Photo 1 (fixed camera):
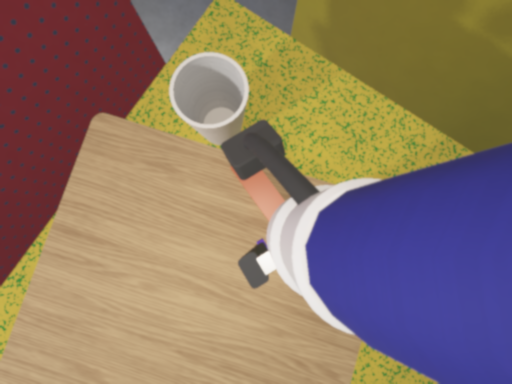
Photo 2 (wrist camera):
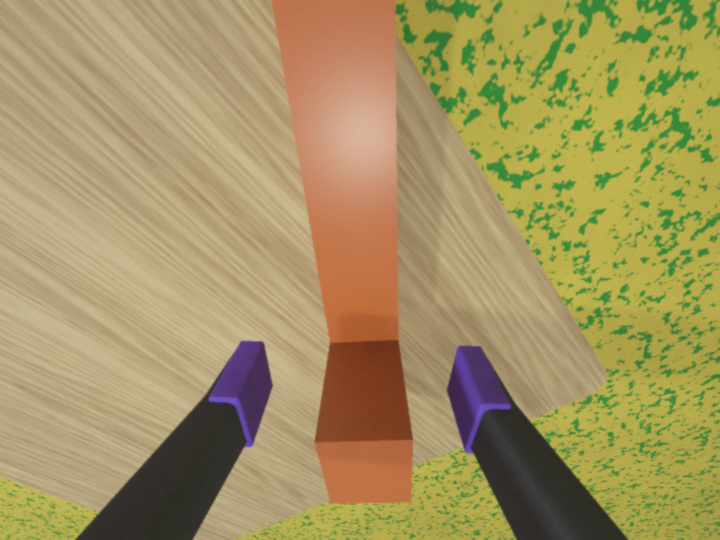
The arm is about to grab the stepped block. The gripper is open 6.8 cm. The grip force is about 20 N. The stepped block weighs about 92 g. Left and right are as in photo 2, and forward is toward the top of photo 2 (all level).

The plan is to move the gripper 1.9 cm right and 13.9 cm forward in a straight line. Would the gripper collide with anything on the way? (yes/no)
yes
